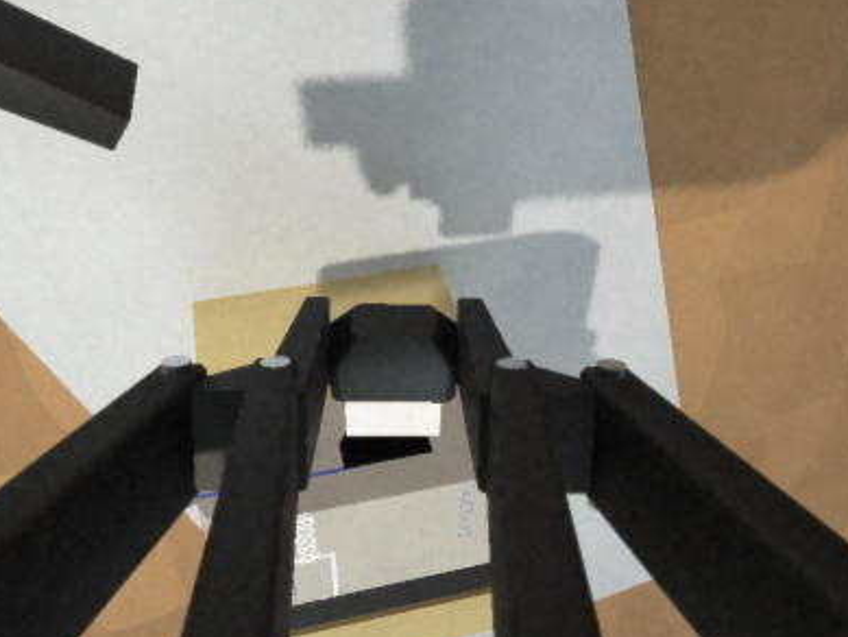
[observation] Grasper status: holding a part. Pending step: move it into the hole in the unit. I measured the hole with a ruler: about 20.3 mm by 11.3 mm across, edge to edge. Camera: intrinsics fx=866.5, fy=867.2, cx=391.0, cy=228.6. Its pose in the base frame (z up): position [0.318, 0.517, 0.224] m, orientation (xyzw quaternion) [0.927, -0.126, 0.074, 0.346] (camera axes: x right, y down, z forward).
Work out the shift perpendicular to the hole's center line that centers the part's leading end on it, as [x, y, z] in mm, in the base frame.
[-1.6, 0.3, -2.0]

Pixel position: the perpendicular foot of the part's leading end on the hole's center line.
(383, 410)

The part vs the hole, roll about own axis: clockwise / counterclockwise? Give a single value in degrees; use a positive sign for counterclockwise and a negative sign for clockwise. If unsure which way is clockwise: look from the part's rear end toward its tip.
-13

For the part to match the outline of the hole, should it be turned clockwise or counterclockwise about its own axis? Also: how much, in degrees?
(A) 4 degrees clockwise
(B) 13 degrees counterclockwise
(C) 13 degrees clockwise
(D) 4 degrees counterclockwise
B

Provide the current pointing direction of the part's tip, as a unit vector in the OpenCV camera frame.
[0.00, 0.77, 0.64]

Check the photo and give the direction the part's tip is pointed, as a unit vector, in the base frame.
[-0.19, -0.98, 0.00]

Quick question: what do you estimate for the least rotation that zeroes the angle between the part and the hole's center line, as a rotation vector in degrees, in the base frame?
[0, 0, 0]

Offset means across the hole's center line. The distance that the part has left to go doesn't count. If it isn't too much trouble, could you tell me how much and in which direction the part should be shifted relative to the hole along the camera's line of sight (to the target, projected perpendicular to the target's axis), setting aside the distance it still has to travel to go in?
1.6 mm away from the camera

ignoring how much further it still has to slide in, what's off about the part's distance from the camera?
it's too close

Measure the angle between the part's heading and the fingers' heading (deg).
63

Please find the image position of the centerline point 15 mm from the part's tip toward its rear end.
(393, 369)

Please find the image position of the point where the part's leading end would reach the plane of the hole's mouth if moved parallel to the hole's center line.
(392, 445)

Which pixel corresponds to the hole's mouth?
(383, 440)

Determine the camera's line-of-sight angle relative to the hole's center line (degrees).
37

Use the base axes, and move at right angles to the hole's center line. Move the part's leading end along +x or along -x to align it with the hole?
-x

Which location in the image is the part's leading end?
(393, 416)

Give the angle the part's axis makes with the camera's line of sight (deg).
38

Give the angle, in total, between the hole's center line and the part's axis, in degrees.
0
